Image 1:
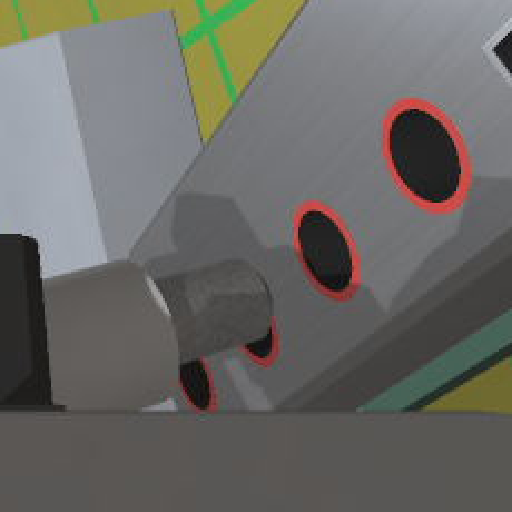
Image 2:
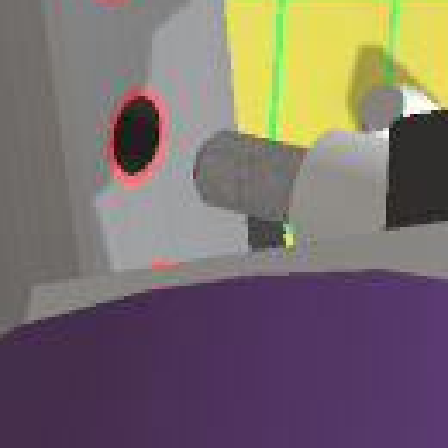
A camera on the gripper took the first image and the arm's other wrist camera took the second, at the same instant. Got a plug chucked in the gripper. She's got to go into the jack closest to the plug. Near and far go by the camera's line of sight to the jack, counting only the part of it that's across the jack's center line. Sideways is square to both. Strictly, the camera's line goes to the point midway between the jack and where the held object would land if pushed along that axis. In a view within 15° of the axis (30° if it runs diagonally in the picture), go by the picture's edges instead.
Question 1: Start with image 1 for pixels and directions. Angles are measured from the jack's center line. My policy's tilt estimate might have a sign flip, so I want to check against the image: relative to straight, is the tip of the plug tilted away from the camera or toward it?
The tip is tilted away from the camera.
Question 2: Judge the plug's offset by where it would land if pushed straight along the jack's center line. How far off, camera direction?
1.5 mm too close to the camera.
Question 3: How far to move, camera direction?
1.5 mm away from the camera.
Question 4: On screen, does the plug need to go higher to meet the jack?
Yes
